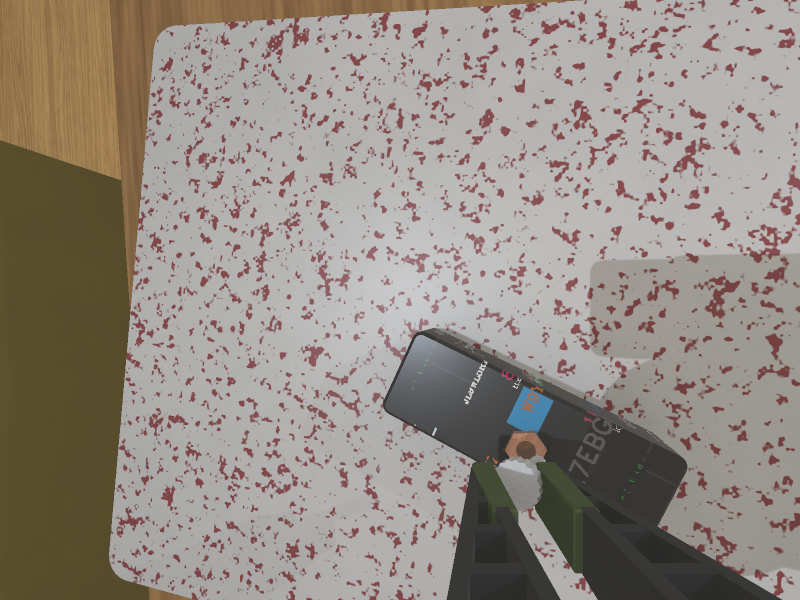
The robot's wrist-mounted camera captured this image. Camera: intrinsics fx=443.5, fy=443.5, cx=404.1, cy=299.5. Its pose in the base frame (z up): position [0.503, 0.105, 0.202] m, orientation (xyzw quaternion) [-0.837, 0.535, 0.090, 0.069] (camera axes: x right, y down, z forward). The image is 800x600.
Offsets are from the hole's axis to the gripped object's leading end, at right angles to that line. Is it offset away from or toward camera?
Away

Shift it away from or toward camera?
Toward

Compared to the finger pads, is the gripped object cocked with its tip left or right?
Right

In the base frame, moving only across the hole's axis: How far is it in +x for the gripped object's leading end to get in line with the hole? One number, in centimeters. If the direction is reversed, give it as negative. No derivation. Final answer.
-0.11

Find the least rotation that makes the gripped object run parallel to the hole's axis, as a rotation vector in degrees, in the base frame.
[19, 7, 0]

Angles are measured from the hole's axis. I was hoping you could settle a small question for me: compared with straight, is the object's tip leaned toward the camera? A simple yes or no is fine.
No

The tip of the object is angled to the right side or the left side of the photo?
It is angled to the right side.

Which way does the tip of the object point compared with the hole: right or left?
Right

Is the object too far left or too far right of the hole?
right

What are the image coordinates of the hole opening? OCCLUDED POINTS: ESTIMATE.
(525, 450)

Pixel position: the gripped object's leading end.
(538, 464)

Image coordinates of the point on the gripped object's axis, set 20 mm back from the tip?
(519, 482)

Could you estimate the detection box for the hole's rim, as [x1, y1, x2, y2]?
[515, 441, 536, 460]

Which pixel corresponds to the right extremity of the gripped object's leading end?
(547, 464)

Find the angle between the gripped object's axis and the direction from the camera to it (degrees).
23°

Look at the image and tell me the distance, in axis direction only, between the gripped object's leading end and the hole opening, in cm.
1.21 cm

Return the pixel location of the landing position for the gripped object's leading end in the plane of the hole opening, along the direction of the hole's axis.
(536, 452)
